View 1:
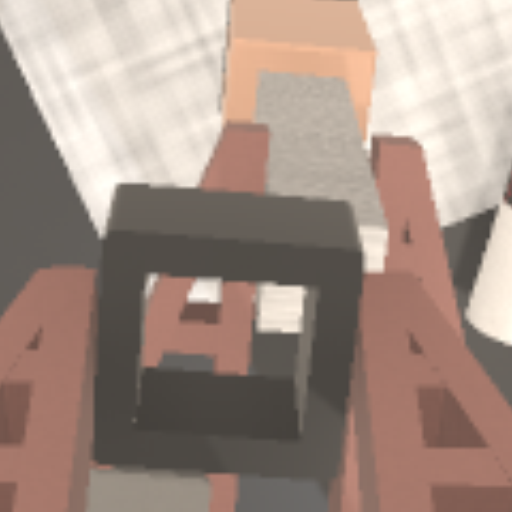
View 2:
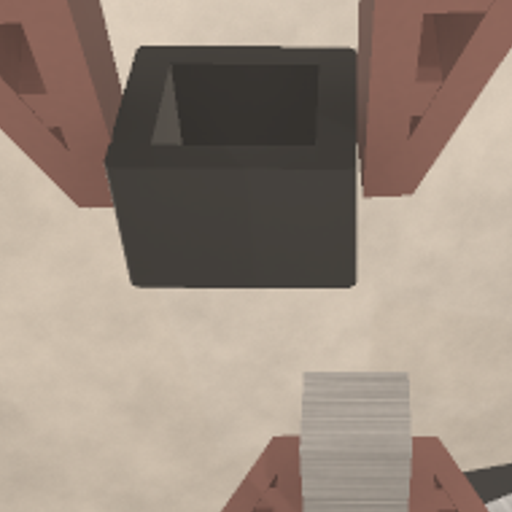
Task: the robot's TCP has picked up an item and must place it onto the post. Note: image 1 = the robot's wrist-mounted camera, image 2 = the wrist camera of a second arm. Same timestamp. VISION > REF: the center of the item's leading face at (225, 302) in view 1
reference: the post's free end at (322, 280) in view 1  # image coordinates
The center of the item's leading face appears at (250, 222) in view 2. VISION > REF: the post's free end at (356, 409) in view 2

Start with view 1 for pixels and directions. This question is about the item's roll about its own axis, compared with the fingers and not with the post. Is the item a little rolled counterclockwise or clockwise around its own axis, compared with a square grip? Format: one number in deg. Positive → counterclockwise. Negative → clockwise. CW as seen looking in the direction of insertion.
-4

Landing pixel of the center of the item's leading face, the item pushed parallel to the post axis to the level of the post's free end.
(225, 224)

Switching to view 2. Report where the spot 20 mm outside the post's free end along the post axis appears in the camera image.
(356, 249)

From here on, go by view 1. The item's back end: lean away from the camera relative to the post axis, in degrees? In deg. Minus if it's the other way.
0

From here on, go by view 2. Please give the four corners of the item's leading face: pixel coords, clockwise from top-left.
(157, 163), (356, 164), (357, 291), (129, 290)

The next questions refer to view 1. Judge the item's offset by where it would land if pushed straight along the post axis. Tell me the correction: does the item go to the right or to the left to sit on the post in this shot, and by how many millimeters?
To the right, 8.6 millimeters

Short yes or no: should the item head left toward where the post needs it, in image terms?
No

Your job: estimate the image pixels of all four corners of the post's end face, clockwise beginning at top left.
(269, 219), (388, 229), (373, 339), (257, 329)

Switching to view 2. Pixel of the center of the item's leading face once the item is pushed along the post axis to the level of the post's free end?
(265, 377)

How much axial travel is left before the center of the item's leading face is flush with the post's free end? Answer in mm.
19.3 mm

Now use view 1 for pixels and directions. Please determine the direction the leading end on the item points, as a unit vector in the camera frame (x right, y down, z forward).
[-0.02, -0.40, 0.92]

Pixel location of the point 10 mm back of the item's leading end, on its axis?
(224, 351)

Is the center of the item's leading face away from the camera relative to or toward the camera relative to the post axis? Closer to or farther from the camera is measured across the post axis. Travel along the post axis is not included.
Toward

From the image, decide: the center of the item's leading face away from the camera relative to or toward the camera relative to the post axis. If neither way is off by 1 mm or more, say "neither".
Toward

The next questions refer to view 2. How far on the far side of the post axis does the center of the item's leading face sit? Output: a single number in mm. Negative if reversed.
+5.3

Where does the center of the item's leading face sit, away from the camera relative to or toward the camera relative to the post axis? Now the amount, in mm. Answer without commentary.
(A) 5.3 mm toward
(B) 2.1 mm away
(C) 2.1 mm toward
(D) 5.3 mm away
D
